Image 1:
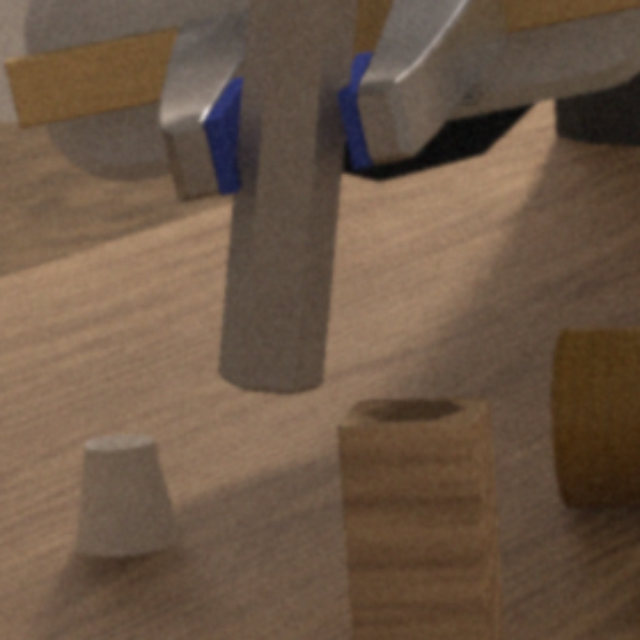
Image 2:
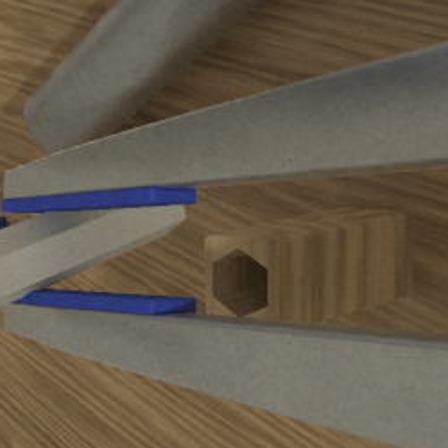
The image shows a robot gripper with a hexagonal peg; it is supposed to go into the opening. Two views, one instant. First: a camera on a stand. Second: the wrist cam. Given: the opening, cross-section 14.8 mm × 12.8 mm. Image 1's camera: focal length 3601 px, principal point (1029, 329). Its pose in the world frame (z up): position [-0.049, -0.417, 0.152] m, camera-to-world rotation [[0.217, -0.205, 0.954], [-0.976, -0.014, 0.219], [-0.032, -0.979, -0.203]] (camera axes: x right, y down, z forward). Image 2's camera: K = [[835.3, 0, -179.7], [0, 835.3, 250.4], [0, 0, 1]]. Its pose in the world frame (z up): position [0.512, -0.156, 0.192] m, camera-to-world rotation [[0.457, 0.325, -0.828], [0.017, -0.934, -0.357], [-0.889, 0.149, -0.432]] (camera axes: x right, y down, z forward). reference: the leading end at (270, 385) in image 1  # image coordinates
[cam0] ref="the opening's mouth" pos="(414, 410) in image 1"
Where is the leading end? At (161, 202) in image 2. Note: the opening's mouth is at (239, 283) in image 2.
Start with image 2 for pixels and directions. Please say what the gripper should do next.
Swing the hexagonal peg's rear end 9.0 deg toward the top of the picture, pivoting on its leading end. Twist it 5.9 deg clockwise, as seen from its rear end. Shift the hexagonal peg 20.0 mm toward the bottom of the picture and 8.0 mm nearer to the camera. Then slide it straight in.
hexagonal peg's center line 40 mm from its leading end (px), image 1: (295, 94)
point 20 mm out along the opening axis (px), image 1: (404, 270)
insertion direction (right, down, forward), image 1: [0.03, 0.98, 0.20]
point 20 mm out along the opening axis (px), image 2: (170, 300)
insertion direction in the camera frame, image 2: [0.89, -0.15, 0.43]
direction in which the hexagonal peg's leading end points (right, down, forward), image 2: [0.85, -0.30, 0.43]
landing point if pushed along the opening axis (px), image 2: (185, 198)
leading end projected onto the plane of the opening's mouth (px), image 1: (273, 436)
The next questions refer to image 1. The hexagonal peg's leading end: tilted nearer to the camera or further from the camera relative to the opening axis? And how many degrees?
nearer, 0.1 deg
